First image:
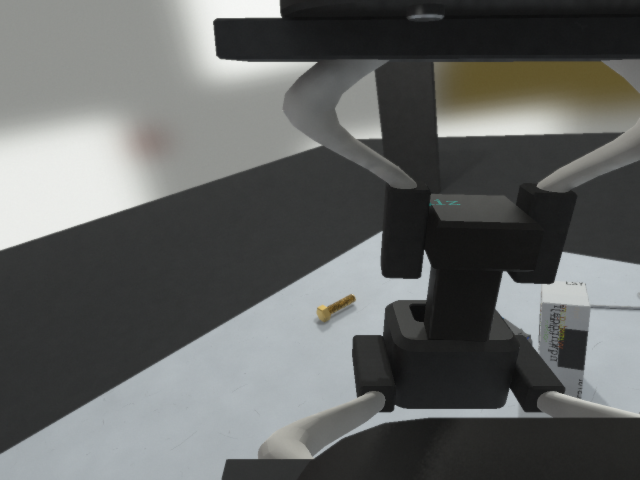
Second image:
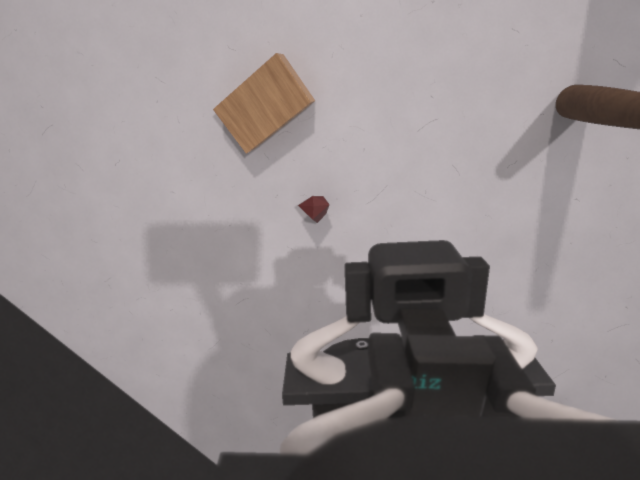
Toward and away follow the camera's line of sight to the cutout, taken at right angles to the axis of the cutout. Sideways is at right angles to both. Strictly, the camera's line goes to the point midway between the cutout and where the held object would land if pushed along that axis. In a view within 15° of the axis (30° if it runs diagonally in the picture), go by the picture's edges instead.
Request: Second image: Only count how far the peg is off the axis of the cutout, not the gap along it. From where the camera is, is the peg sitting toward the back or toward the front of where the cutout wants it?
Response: back

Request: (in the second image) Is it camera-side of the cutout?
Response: No.

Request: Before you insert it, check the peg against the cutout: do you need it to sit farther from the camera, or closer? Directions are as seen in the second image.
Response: Closer

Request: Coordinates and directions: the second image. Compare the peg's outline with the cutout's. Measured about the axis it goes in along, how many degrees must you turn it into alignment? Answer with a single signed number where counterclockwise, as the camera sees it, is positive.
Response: +5 degrees

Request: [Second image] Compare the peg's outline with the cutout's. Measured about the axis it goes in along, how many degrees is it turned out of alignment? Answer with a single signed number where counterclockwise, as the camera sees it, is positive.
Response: -5 degrees

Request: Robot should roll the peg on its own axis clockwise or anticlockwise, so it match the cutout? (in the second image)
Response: anticlockwise
